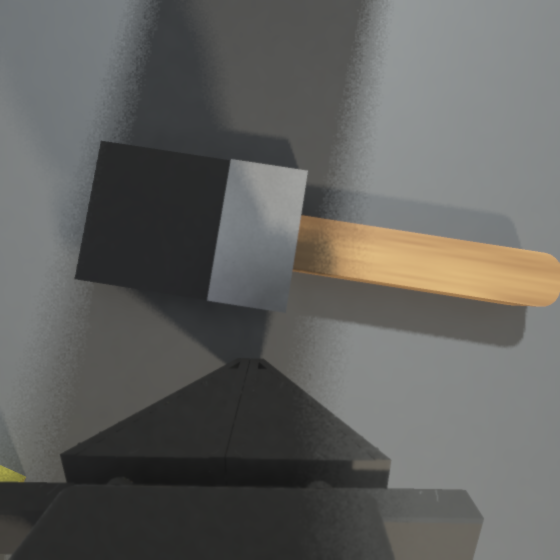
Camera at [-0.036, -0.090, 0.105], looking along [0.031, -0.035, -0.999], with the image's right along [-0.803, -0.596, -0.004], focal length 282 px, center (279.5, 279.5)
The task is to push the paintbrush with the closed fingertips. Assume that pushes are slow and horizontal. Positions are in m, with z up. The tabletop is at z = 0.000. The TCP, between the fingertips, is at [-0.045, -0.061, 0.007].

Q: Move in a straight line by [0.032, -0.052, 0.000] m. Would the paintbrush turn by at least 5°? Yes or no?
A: Yes
